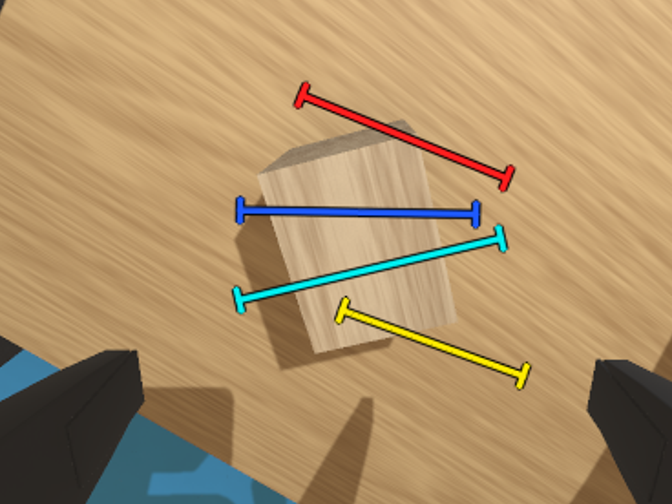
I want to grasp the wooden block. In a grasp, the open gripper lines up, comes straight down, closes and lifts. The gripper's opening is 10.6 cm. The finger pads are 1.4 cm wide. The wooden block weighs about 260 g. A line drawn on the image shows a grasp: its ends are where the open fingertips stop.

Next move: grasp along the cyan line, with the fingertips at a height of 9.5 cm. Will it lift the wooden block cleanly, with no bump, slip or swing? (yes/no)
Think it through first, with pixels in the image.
Open fingertips: (238, 300) and (501, 238)
Way in: clear.
Between the pads: nothing. They close 1.0 cm short of it.
Answer: no
